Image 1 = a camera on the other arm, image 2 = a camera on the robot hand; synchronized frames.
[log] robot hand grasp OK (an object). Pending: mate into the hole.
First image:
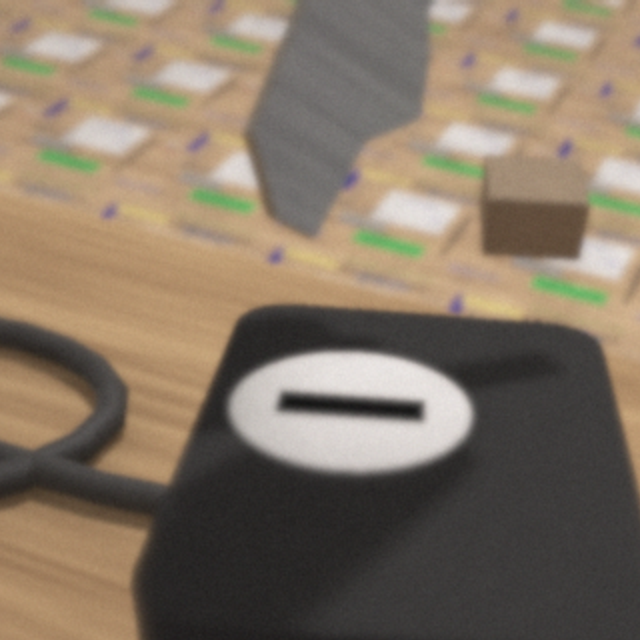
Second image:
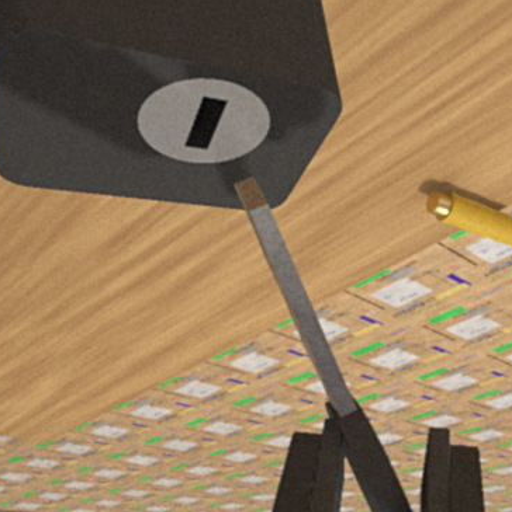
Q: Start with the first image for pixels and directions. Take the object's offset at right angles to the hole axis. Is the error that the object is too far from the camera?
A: Yes
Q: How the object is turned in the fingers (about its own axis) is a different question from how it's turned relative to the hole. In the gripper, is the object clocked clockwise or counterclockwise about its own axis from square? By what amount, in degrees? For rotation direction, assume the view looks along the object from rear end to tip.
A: 17° clockwise
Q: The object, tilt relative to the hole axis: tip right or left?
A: left
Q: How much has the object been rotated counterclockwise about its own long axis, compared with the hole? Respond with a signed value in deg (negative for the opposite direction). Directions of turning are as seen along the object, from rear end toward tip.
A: 23
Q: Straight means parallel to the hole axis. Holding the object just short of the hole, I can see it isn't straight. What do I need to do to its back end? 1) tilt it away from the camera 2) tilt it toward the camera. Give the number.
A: 2
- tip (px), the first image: (290,227)
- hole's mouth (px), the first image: (351,407)
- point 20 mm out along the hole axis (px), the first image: (362,8)
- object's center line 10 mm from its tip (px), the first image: (369,41)
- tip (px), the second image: (243,180)
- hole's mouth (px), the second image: (205,123)
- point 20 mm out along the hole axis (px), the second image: (226,290)
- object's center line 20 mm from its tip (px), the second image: (321,357)
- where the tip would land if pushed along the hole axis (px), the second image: (232,105)
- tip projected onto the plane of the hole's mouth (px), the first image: (292,386)
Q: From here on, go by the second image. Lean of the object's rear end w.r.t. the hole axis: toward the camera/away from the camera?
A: away
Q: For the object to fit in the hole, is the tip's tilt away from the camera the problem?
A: No
